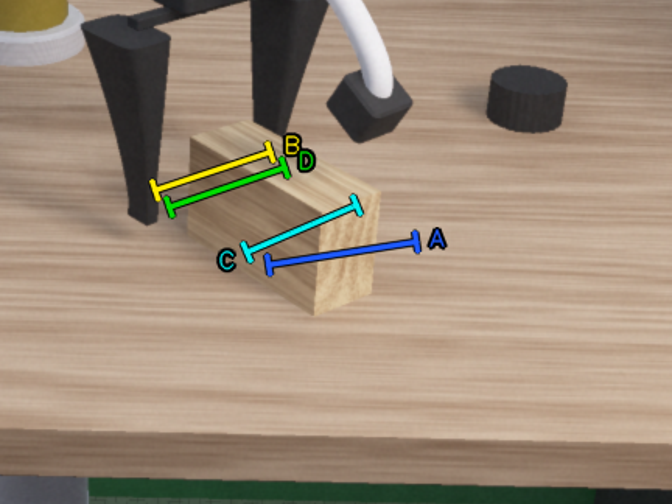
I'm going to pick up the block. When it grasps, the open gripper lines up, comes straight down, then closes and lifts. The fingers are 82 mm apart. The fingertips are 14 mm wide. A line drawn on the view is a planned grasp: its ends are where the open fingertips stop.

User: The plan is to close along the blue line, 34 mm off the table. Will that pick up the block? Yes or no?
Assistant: No
